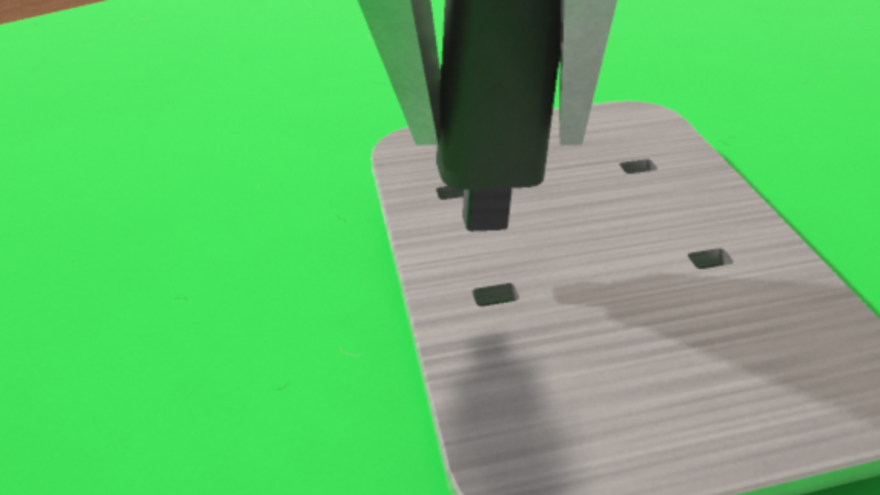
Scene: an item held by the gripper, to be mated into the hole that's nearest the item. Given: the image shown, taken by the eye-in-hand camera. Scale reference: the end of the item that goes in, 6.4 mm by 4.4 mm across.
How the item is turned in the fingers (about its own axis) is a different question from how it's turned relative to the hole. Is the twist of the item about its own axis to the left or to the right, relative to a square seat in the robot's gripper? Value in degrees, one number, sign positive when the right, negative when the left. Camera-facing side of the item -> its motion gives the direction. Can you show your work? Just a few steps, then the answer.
Across its lower end, its midline runs from [463, 224] to [506, 221]
Square in the fingers, that would run from [463, 220] to [506, 224]
So it's rolled about 15° to the right
=> 15
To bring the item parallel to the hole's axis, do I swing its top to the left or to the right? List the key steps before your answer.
Lower end at [485, 222]
30 mm back along its center line: [502, 29]
If it were straight, that would be at [478, 27]
The difference has a component of 24.0 px to the right
At about 7.74 px/mm, that's 24.0 / 7.74 = 3.1 mm
Its top leans asin(3.1 / 30) = 6° that way, so its lower end points to the left
=> left
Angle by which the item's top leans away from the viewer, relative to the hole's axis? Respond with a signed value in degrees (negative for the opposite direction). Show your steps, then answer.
If it were straight, the item would be seen about 57° from end-on
It's seen about 57° from end-on
Its top leans 57 - 57 = 0°
=> 0
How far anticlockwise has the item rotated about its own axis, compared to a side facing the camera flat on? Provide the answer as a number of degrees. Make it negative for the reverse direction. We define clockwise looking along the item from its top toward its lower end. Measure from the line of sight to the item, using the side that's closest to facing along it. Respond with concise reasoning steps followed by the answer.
Across its lower end, its midline runs from [463, 224] to [506, 221]
Square to the camera, that would run from [463, 221] to [506, 224]
So it's rolled about 15° anticlockwise
=> 15
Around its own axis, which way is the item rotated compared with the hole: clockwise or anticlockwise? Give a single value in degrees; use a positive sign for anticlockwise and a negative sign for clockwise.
-1
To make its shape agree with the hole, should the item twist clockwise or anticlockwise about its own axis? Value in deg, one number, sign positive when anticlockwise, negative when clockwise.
1
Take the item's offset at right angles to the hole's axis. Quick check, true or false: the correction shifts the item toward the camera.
True
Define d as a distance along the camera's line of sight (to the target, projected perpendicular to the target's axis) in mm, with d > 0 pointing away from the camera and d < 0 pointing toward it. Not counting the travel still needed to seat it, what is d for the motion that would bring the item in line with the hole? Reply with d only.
-2.2
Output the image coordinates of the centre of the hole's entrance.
[495, 294]
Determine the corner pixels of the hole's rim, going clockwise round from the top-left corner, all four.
[470, 289], [513, 282], [520, 300], [477, 307]
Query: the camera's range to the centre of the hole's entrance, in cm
13.2 cm
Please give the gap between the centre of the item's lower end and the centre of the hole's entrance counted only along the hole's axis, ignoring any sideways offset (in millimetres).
11.6
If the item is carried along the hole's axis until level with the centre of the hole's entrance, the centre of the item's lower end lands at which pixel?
[487, 286]
